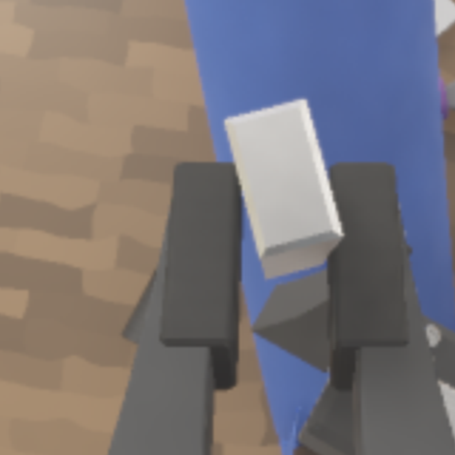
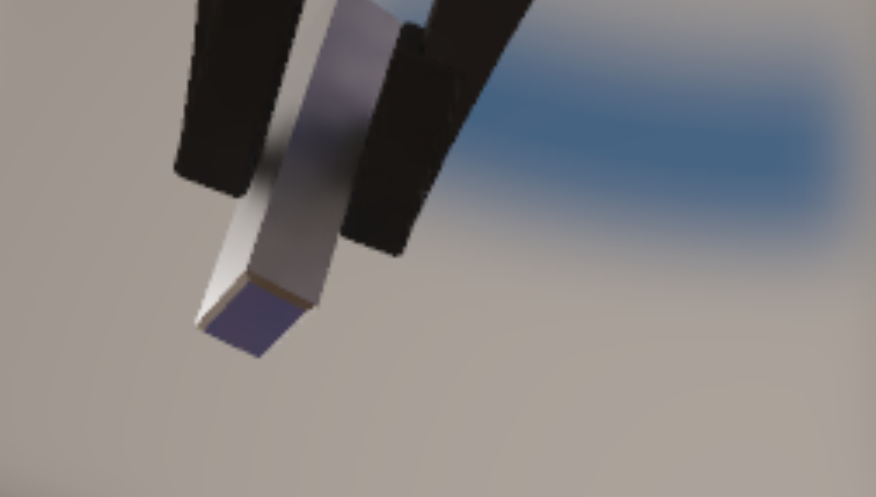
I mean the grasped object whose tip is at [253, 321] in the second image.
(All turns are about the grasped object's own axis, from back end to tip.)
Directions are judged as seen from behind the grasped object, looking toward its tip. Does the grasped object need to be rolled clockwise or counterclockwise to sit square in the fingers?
clockwise
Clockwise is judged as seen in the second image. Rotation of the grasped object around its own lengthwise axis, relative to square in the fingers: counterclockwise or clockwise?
clockwise
